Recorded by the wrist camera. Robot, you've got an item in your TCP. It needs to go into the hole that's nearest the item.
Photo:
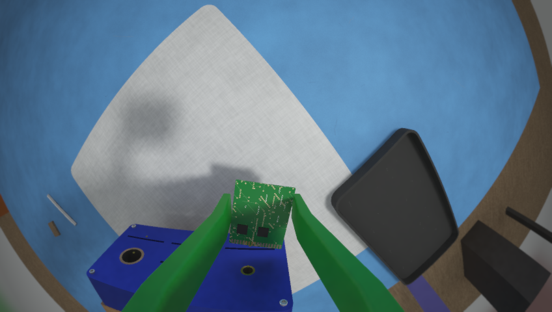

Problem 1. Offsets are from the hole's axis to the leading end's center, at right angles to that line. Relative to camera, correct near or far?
Far
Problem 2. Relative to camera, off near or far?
Near
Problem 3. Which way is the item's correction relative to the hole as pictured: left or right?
Left
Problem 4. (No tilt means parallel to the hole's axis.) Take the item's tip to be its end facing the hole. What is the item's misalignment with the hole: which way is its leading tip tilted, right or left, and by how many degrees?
Left, 9 degrees
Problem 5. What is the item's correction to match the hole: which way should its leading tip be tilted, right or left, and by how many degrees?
Right, 9 degrees
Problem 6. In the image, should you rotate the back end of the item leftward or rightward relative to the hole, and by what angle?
Leftward, 9°
